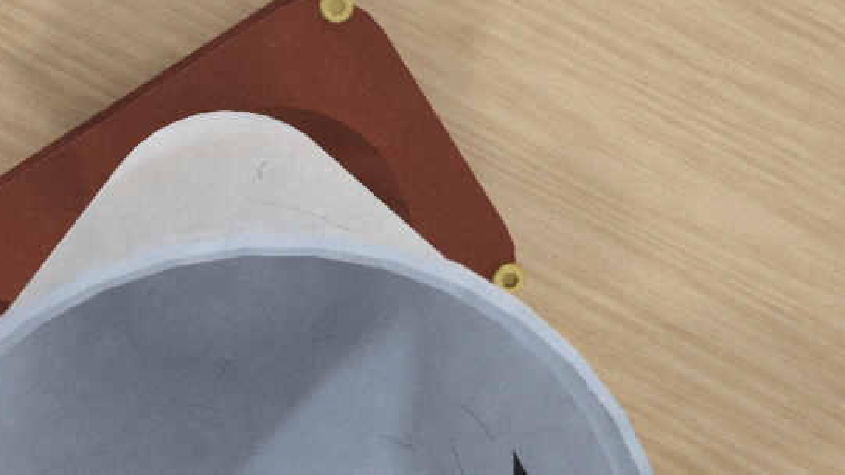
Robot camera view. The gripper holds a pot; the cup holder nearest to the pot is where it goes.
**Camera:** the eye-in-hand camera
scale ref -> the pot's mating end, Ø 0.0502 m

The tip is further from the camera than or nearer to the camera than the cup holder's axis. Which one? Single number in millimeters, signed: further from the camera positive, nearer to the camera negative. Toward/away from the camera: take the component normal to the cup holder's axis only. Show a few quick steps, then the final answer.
Tip at (227, 239), cup holder at (275, 238)
Gap along the axis ≈ 16.0 mm
Pushed straight in, it lands at (231, 210)
Its miss has a component of 25.3 px nearer to the camera
Scale that way ≈ 4.5 px/mm
Offset = 25.3 / 4.5 = 5.6 mm
Final answer: -5.6
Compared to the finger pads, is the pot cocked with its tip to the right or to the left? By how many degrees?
3° left
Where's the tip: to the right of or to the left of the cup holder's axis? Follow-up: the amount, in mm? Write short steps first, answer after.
Tip at (227, 239), cup holder at (275, 238)
Gap along the axis ≈ 16.0 mm
Pushed straight in, it lands at (231, 210)
Its miss has a component of 44.8 px to the left
Scale that way ≈ 4.71 px/mm
Offset = 44.8 / 4.71 = 9.5 mm
Final answer: 9.5 mm left
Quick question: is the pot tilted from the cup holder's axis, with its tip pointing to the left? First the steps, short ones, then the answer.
Tip at (227, 239)
50 mm back along its center line: (242, 390)
If it were straight, that would be at (206, 392)
The difference has a component of 36.0 px to the right
At about 7.95 px/mm, that's 36.0 / 7.95 = 4.5 mm
Its back end leans asin(4.5 / 50) = 5° that way, so its tip points to the left
Final answer: yes
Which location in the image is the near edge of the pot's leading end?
(234, 111)
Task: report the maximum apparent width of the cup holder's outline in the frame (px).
271
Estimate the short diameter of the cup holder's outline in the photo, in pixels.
257
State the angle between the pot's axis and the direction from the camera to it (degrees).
22
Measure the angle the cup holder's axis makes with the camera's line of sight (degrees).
22
